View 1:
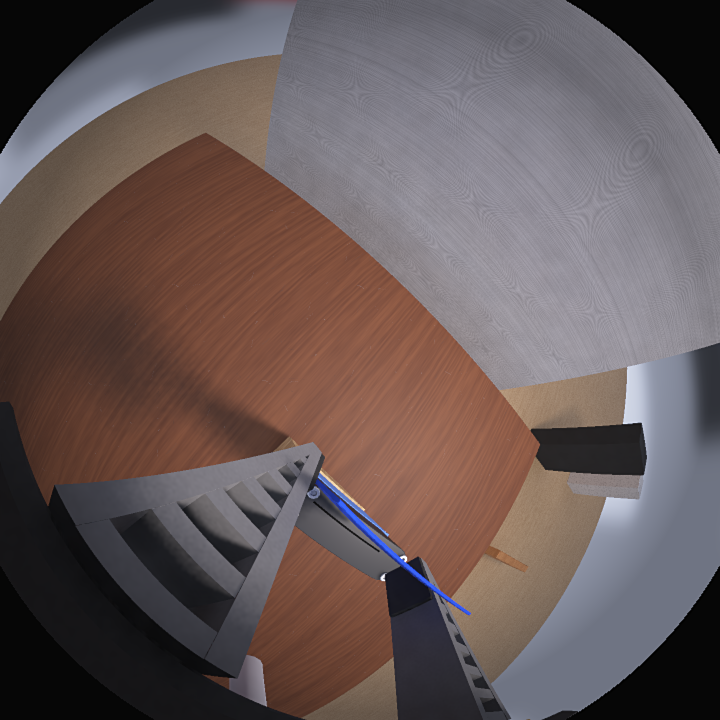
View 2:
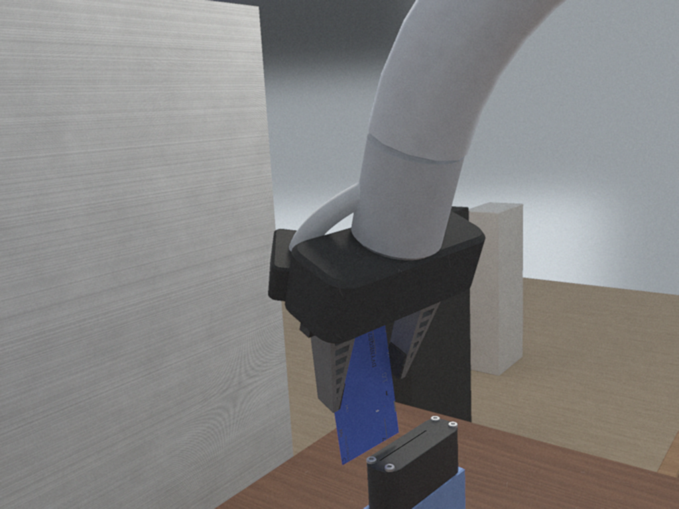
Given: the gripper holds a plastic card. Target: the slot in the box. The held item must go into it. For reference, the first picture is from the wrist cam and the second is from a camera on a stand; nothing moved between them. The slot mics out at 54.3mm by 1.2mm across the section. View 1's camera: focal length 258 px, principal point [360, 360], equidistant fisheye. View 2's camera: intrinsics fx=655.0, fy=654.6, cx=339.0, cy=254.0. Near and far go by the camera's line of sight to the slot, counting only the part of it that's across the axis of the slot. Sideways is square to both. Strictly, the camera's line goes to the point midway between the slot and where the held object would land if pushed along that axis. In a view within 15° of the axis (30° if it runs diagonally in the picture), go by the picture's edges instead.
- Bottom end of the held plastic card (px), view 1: [328, 496]
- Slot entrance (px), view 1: [348, 529]
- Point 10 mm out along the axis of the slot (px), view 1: [354, 537]
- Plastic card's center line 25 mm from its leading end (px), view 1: [341, 509]
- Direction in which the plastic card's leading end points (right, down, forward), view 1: [-0.33, 0.27, 0.90]
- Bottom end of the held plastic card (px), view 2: [371, 448]
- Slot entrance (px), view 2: [403, 445]
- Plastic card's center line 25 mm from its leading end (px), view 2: [366, 415]
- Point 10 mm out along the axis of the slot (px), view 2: [403, 432]
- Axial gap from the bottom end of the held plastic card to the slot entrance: 6.2 mm
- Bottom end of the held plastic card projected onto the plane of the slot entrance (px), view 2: [371, 456]
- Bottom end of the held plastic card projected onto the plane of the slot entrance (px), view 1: [325, 493]

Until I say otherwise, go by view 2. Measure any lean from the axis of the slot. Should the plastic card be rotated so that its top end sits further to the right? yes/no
yes

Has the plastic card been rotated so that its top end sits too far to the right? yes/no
no

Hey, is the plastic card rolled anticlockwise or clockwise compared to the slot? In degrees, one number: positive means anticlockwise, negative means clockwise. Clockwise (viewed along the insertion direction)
-6.1

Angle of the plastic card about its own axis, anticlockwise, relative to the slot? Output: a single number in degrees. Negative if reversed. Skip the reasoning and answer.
-6.1

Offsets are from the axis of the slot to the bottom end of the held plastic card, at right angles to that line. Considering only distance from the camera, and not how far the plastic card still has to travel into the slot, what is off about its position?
It is too close to the camera

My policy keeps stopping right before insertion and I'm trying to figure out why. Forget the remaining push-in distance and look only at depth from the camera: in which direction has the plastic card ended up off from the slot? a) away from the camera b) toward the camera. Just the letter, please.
b
